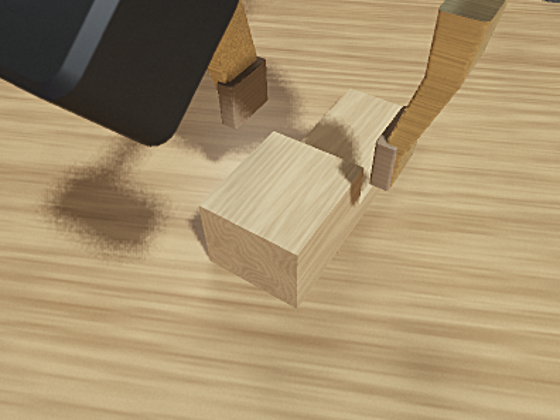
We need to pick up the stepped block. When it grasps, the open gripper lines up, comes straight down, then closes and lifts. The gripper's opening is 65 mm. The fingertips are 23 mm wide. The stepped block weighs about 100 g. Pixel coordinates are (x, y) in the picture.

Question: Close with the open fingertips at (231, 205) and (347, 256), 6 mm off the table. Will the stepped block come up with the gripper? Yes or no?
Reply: Yes
